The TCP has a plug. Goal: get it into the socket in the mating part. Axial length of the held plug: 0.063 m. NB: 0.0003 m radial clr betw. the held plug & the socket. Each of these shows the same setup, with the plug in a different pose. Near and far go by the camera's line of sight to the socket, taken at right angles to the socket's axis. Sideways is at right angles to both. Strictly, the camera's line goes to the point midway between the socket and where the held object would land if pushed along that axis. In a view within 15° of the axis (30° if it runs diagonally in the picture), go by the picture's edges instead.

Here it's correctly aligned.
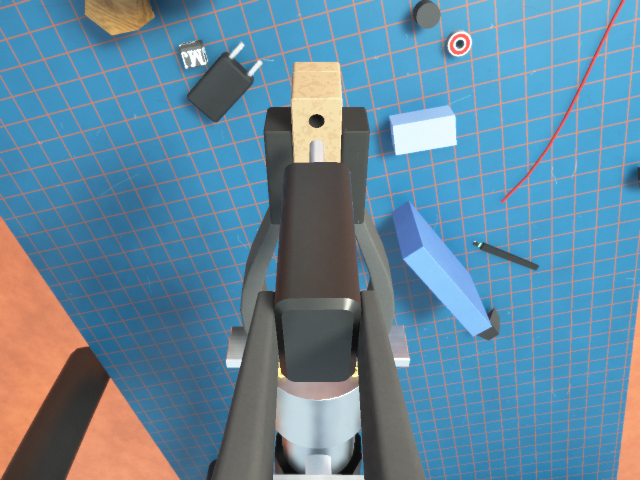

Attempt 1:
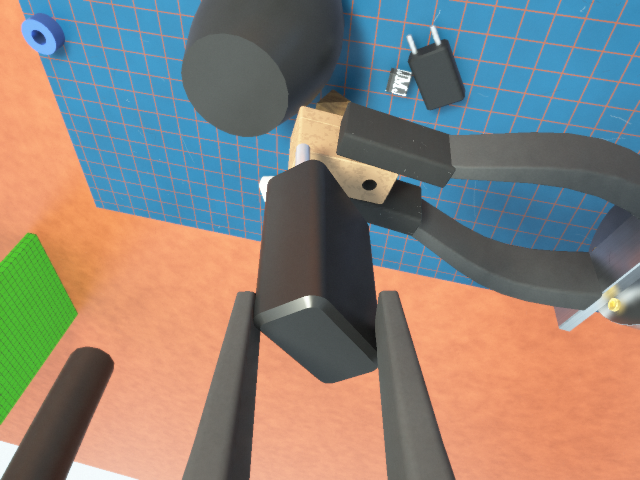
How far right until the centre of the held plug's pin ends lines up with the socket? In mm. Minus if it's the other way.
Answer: 7.4

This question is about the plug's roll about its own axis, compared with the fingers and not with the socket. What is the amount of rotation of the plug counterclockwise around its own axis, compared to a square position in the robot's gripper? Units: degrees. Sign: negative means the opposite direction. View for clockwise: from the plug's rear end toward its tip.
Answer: 31

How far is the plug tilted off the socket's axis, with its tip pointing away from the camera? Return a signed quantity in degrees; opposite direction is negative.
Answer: 4
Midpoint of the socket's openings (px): (342, 178)
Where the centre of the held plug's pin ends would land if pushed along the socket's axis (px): (319, 155)

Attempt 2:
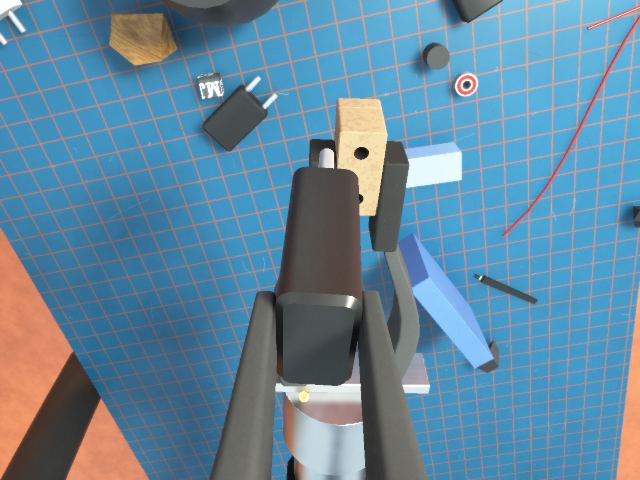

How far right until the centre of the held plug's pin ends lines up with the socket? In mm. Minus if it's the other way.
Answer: 11.1

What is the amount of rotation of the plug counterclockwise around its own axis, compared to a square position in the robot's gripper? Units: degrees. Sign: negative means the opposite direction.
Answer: -3

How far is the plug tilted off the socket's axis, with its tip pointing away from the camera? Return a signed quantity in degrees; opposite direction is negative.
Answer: 0
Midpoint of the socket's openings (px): (358, 177)
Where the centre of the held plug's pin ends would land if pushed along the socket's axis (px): (324, 155)

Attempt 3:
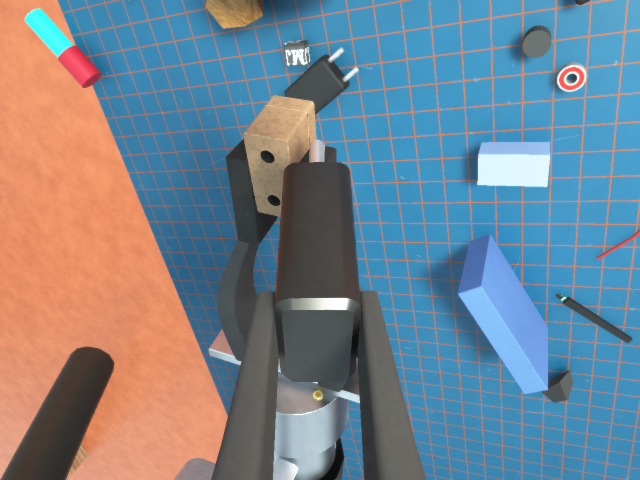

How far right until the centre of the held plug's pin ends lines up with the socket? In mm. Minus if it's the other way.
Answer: -11.0

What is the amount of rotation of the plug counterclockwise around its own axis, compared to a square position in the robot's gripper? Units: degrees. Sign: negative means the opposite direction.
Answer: 0

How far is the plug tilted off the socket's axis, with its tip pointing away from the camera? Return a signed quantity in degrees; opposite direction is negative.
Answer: 11
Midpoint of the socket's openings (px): (270, 179)
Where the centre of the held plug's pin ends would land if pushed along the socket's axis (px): (320, 164)

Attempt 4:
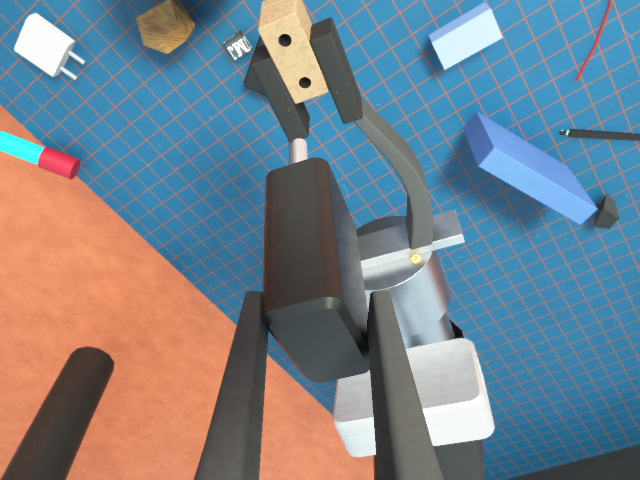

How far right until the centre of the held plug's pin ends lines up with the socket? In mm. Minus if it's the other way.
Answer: -5.3

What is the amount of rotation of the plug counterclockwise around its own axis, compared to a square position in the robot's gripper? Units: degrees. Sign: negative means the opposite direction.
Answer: 19

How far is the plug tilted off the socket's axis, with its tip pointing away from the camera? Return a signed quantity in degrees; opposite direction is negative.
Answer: 1
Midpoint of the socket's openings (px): (295, 62)
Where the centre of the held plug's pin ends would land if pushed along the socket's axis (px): (309, 64)

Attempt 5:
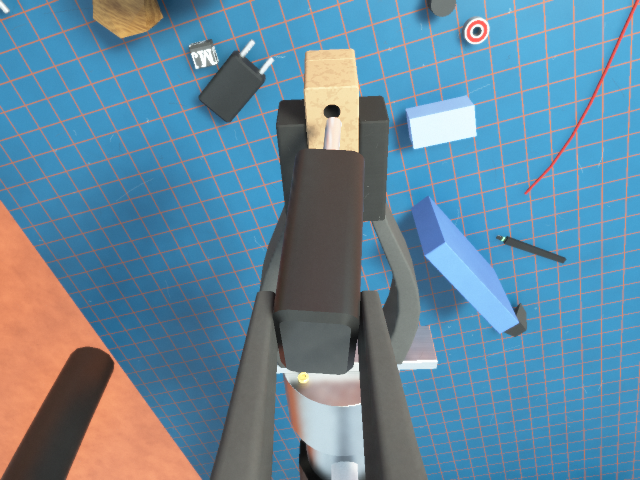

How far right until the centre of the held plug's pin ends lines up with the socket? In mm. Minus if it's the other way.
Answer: 0.0

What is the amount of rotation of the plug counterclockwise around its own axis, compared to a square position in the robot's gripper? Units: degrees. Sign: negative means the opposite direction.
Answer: 0

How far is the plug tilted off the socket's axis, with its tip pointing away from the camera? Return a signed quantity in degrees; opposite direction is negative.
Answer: -9
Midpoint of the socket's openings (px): (332, 139)
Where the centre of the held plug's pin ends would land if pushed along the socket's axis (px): (332, 133)

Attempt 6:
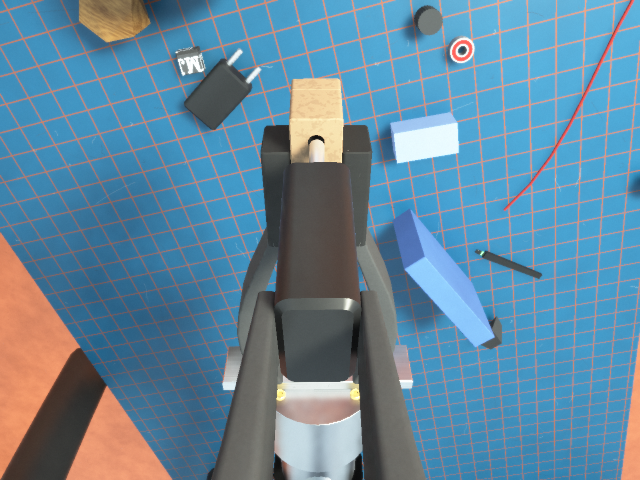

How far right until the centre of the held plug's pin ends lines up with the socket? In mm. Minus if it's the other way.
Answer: -0.2

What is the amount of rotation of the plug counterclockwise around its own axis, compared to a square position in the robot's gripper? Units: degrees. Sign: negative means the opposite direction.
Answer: 0

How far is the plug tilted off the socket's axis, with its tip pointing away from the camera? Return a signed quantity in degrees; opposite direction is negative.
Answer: 0
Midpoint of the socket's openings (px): (316, 167)
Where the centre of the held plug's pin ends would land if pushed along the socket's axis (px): (316, 167)

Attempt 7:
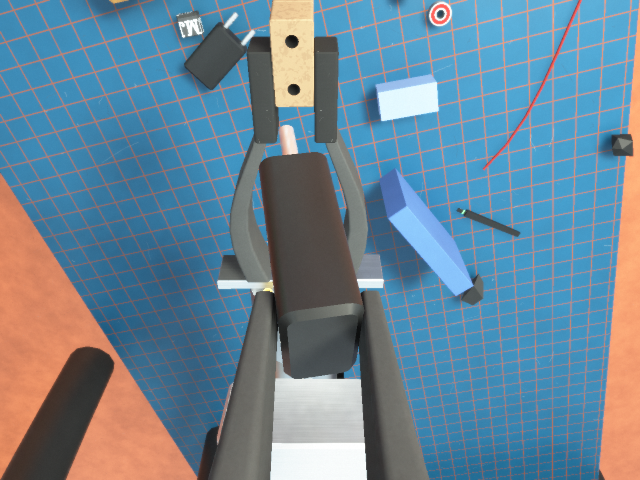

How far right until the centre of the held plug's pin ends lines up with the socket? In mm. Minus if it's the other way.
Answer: 0.0

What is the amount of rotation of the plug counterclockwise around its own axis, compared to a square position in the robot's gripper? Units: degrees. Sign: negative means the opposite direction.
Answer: -1

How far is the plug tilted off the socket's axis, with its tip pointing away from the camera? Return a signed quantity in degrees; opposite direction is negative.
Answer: -6
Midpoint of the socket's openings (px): (292, 66)
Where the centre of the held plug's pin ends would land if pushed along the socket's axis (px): (292, 66)
